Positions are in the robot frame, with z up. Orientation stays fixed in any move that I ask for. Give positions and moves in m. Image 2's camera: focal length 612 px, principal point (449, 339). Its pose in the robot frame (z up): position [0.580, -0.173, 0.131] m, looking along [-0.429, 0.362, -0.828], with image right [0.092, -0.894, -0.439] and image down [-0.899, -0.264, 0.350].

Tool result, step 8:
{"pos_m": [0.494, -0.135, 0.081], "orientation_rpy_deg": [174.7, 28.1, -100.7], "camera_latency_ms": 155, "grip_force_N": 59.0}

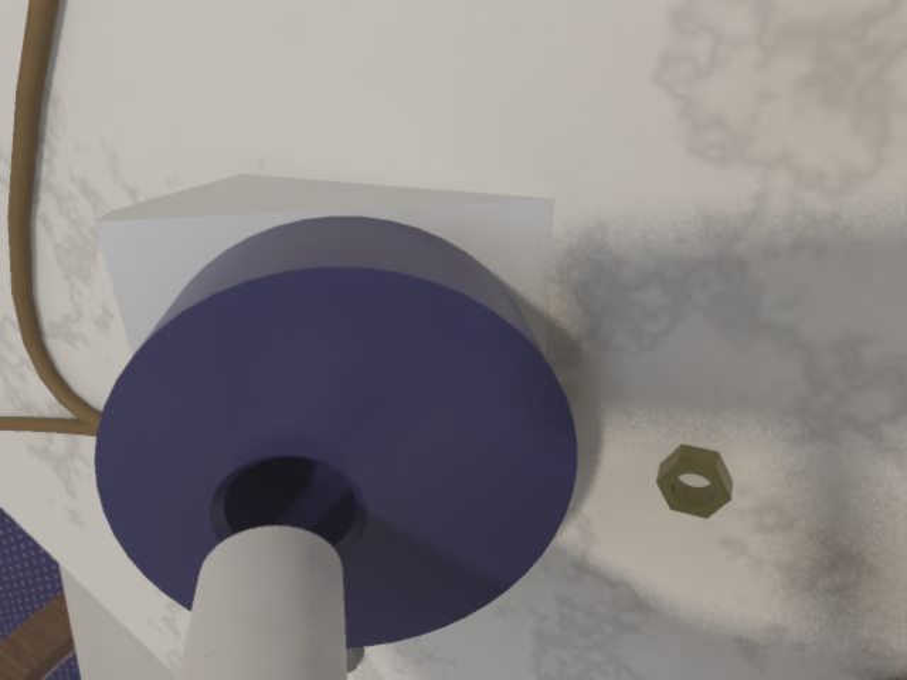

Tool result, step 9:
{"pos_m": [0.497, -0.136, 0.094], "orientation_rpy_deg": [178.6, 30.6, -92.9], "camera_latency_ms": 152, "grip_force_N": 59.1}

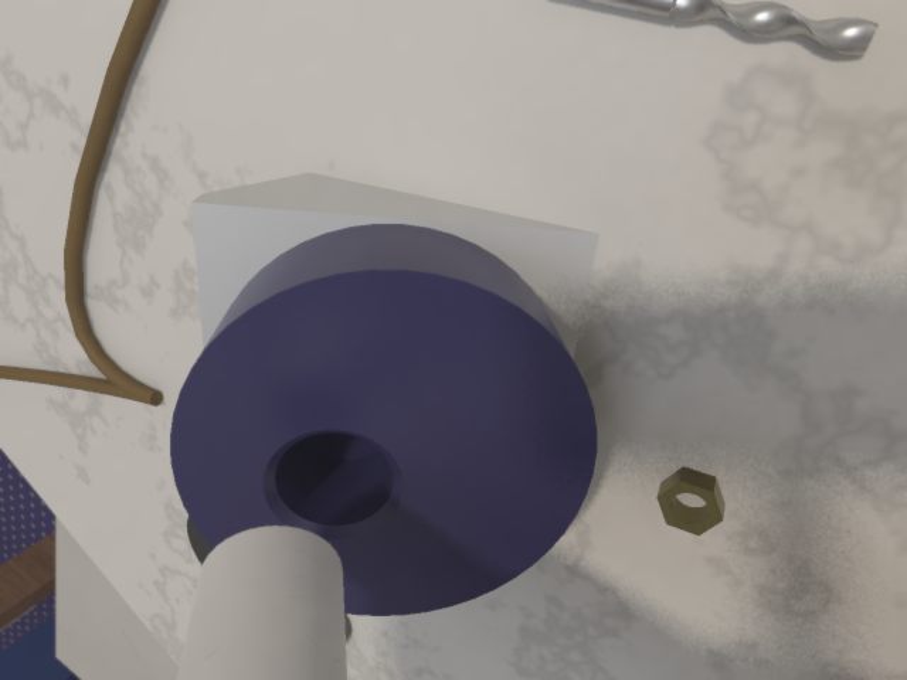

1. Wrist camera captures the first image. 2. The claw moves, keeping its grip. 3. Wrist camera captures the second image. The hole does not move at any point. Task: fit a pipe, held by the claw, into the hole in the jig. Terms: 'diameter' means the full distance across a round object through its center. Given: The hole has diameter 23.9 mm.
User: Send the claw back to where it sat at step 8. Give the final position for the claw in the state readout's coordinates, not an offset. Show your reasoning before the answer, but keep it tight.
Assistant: Now at [0.497, -0.136, 0.094]
Move by [-0.003, 0.001, -0.013]
x: 0.497 - 0.003 = 0.494
y: -0.136 + 0.001 = -0.135
z: 0.094 - 0.013 = 0.081
Answer: [0.494, -0.135, 0.081]

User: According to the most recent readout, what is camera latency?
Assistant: 152 ms
